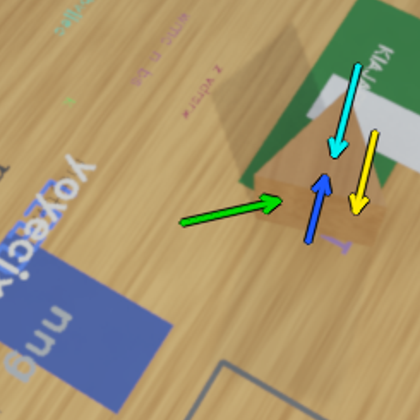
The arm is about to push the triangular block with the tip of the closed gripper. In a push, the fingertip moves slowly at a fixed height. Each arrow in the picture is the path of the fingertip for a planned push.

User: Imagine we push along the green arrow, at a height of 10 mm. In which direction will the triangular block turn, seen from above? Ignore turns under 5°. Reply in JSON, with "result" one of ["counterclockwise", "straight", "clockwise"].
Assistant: {"result": "straight"}

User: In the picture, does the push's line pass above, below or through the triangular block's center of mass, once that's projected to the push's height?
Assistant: Through it

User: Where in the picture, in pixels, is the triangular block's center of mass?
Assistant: (325, 179)
